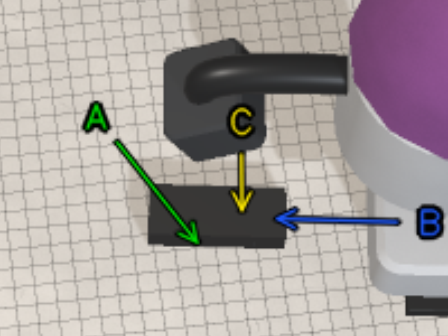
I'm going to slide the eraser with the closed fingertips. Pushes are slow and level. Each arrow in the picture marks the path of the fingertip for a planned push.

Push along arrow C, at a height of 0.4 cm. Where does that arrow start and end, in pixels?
From (241, 153) to (242, 210)

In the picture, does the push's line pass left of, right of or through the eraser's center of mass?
Right of it

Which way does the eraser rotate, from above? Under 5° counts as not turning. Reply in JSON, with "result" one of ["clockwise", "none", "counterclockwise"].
{"result": "clockwise"}
